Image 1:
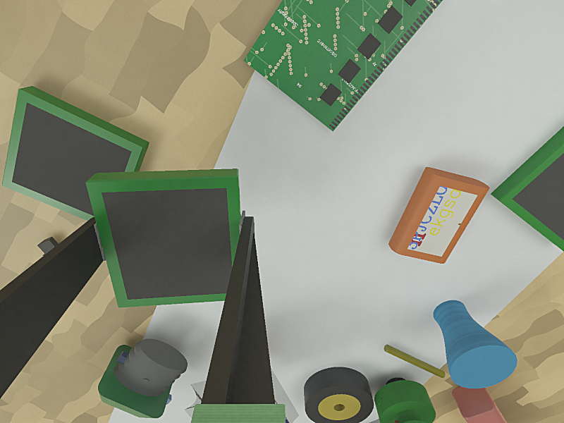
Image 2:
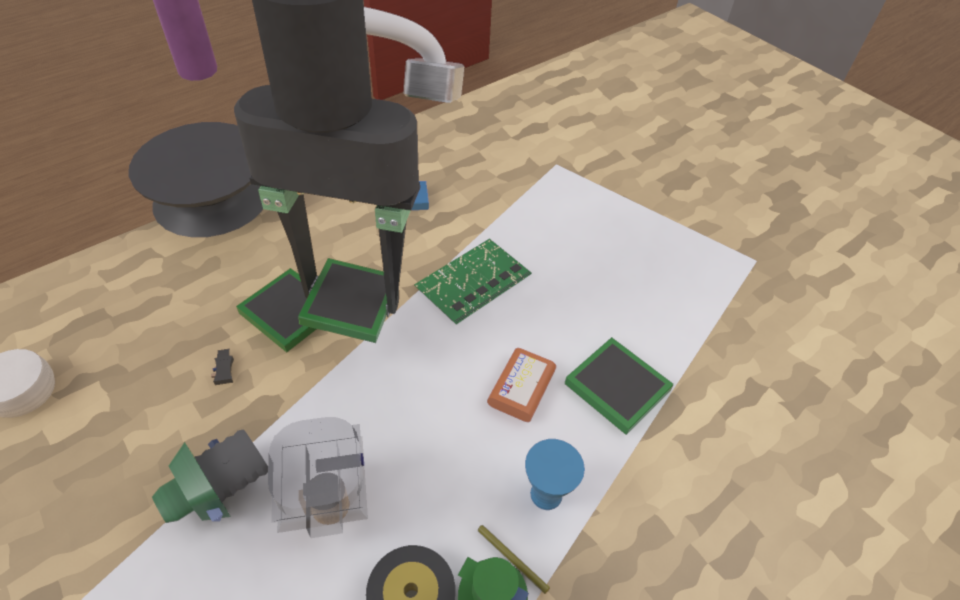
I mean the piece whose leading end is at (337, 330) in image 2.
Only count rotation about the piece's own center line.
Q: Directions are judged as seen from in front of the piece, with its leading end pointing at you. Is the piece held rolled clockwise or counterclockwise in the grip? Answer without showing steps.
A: Clockwise

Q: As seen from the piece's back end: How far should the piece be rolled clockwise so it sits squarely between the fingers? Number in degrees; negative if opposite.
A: 6

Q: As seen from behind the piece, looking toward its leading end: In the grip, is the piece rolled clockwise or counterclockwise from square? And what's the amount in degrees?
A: Counterclockwise, 6 deg

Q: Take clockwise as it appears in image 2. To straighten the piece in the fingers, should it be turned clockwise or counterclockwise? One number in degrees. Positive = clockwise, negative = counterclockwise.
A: -6
